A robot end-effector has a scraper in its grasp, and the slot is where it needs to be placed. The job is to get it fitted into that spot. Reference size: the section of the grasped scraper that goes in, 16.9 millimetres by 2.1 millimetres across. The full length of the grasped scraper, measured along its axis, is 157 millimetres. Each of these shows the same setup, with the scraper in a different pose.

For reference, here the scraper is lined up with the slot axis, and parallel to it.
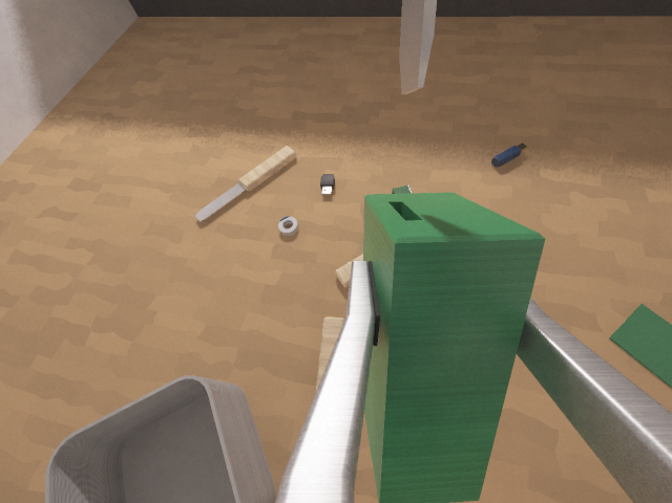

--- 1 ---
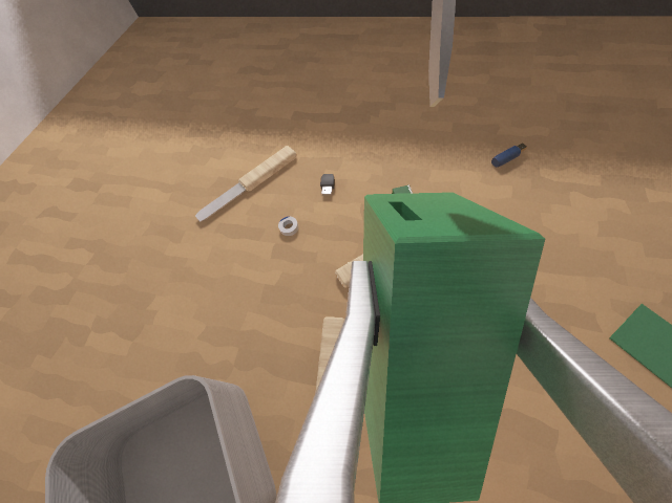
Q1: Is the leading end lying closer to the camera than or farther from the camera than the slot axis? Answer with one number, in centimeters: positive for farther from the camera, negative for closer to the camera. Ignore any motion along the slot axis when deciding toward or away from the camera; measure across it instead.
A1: 0.14
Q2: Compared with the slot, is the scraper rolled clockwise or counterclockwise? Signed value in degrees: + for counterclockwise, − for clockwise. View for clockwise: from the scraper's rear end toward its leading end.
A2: -12
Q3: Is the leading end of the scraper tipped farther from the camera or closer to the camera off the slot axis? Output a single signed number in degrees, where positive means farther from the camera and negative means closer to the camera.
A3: -4
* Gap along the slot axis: 2.34 cm
